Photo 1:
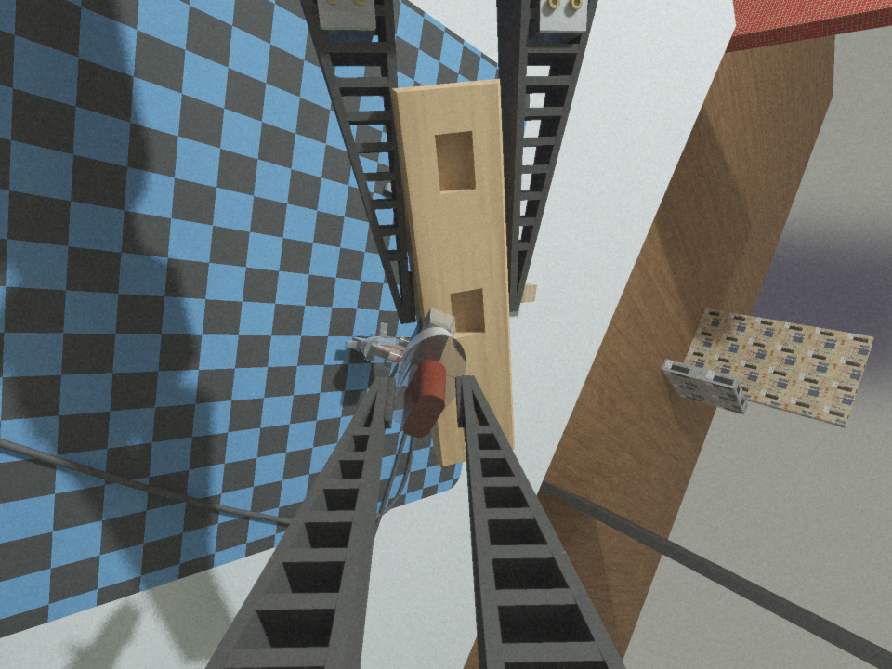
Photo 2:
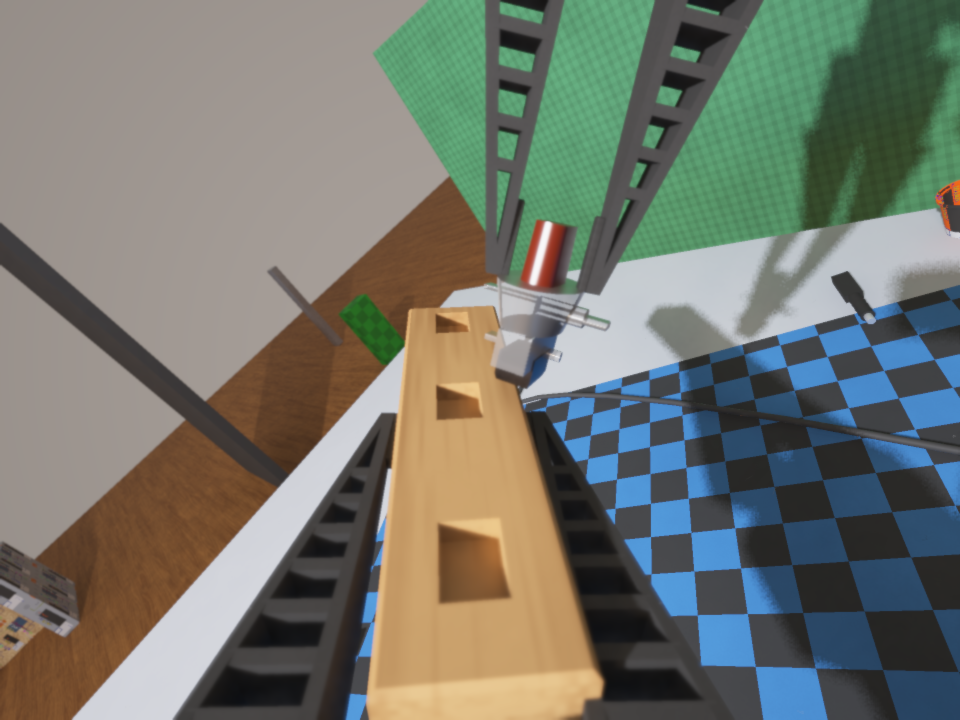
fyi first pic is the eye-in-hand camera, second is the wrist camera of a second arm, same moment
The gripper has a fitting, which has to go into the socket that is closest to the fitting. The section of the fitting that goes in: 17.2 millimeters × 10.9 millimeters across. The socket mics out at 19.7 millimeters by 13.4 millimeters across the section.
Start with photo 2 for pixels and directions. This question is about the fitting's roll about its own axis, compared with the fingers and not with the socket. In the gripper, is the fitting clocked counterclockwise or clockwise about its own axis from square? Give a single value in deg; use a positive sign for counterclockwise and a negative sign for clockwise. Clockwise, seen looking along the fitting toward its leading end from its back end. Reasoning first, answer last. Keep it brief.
Across its leading end, its midline runs from (504, 372) to (534, 382)
Square in the fingers, that would run from (503, 374) to (535, 380)
So it's rolled about 25° clockwise
Answer: -25
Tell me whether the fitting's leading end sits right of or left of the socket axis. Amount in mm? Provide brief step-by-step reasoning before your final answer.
Leading end at (519, 377), socket at (458, 400)
Gap along the axis ≈ 4.5 mm
Pushed straight in, it lands at (519, 390)
Its miss has a component of 60.6 px right
Scale that way ≈ 3.3 px/mm
Offset = 60.6 / 3.3 = 18.4 mm
Answer: 18.4 mm right
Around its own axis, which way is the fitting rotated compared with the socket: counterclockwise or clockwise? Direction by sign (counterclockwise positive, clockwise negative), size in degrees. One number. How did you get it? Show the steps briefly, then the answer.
Across its leading end, its midline runs from (504, 372) to (534, 382)
Matched to the socket, that would run from (504, 374) to (534, 379)
So it's rolled about 29° clockwise
Answer: -29
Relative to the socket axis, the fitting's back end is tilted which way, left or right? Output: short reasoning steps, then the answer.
Leading end at (519, 377)
30 mm back along its center line: (543, 280)
If it were straight, that would be at (522, 283)
The difference has a component of 22.8 px right
At about 3.57 px/mm, that's 22.8 / 3.57 = 6.4 mm
Its back end leans asin(6.4 / 30) = 12° that way, so its leading end points left
Answer: Right
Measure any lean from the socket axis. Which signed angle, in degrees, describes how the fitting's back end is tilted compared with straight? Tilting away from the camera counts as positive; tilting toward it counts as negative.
+10°
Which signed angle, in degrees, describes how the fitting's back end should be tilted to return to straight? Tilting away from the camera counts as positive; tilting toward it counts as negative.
-10°
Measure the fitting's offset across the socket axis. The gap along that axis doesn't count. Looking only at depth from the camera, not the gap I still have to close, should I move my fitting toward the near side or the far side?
Toward the near side.
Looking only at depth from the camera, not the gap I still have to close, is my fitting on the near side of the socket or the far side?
It's on the far side.
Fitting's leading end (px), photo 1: (426, 335)
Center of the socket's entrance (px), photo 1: (468, 313)
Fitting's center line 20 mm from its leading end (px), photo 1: (425, 366)
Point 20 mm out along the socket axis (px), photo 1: (483, 333)
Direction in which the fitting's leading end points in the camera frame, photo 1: [-0.02, -0.55, 0.84]
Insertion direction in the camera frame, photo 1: [-0.23, -0.39, 0.89]
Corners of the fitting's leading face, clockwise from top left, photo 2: (495, 378), (513, 366), (541, 376), (526, 389)
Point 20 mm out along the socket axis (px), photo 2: (456, 339)
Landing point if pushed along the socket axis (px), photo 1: (423, 330)
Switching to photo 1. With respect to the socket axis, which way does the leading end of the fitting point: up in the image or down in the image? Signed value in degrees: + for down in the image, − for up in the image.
-9
